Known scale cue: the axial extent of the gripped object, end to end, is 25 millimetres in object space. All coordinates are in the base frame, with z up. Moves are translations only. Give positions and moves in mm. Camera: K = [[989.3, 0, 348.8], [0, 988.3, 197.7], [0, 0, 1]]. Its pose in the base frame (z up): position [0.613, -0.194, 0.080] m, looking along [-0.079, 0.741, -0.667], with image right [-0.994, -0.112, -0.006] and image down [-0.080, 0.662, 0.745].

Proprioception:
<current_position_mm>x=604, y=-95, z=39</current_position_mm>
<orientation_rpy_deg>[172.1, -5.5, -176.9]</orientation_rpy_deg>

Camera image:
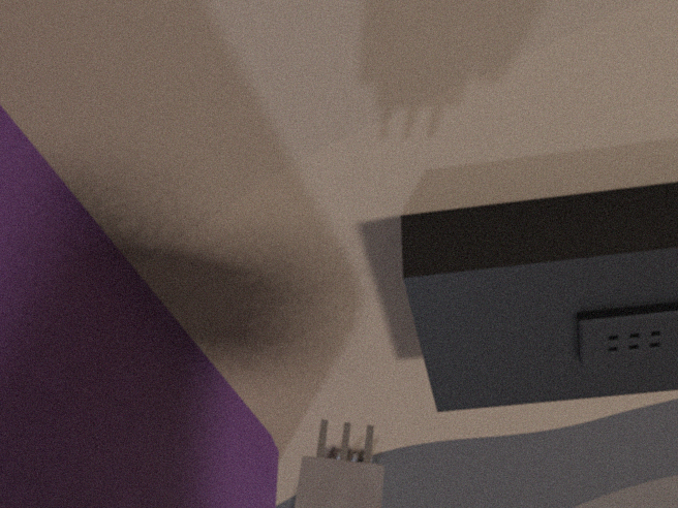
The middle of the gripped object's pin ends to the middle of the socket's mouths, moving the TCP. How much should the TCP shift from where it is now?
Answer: x=-35, y=0, z=-14

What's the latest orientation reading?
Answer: [172.1, -5.5, -176.9]

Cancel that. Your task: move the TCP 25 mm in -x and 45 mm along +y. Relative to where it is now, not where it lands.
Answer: x=-25, y=45, z=0
